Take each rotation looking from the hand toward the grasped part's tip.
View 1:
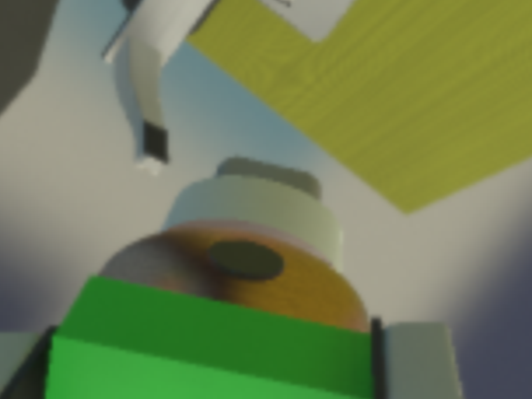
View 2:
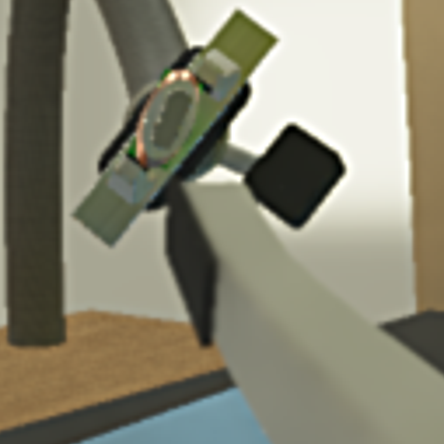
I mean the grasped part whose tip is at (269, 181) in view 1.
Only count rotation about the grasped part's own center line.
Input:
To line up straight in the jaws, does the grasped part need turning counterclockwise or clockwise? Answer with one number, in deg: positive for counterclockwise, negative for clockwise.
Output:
+15.0
